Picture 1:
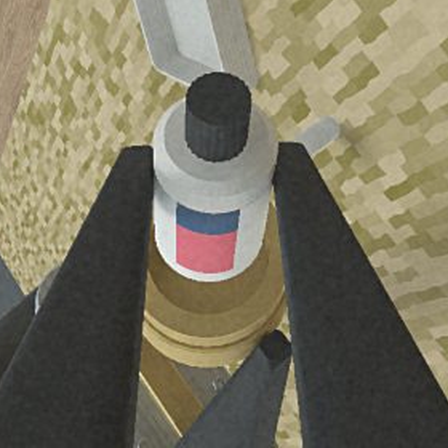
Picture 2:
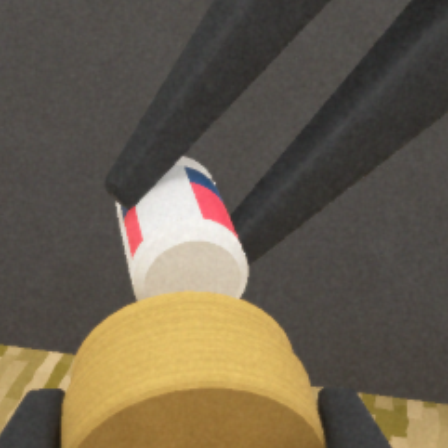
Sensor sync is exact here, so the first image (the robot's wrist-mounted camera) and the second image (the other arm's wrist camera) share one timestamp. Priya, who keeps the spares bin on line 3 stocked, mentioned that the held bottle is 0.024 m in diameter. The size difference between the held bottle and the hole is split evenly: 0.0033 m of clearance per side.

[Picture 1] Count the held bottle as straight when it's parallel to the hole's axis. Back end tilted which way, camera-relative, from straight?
Away from the camera.

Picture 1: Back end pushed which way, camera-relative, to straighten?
Toward the camera.

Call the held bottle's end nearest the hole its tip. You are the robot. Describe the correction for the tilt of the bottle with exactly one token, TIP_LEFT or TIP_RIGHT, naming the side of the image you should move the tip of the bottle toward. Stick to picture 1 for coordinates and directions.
TIP_RIGHT

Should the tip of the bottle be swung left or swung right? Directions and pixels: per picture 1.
It should be swung right.

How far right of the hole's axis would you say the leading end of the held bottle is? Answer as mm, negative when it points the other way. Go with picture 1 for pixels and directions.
0.3

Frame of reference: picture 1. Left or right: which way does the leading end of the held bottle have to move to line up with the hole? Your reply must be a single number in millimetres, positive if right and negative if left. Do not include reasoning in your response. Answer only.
-0.3

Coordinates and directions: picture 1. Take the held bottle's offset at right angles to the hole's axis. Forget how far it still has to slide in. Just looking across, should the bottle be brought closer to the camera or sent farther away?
farther away

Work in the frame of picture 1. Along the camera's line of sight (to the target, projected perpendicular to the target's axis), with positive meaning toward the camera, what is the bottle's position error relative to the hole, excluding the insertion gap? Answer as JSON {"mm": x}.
{"mm": 4.6}

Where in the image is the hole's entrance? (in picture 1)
(208, 251)

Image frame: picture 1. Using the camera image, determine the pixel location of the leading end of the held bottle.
(209, 233)

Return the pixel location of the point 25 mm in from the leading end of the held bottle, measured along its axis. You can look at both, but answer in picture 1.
(213, 174)

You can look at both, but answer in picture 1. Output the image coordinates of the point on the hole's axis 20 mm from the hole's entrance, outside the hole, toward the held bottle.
(207, 221)

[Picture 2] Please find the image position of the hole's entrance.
(184, 378)

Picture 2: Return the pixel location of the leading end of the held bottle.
(192, 283)

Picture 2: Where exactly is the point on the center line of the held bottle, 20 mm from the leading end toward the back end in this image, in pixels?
(177, 235)

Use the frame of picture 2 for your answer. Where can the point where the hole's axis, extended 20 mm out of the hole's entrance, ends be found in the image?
(175, 307)

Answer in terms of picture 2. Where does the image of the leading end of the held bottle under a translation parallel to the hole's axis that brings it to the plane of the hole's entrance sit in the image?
(205, 367)

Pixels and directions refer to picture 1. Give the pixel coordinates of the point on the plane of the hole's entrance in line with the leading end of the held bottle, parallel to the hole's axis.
(210, 269)
